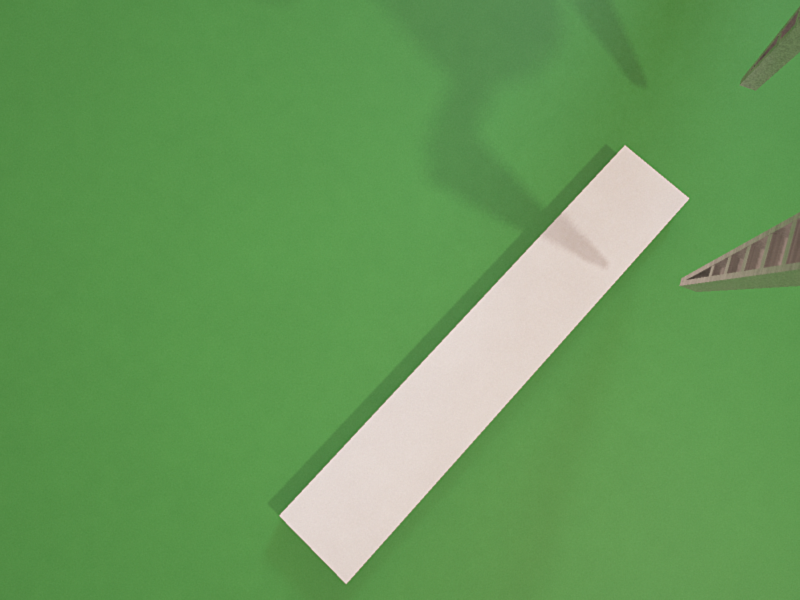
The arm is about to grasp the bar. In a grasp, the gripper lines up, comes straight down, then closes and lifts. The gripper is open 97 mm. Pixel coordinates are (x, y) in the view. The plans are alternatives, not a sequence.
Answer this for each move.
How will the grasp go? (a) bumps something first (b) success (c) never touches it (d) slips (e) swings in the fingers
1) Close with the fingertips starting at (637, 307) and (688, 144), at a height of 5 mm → d
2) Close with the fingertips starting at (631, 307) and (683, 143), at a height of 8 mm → d
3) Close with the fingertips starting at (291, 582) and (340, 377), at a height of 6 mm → d
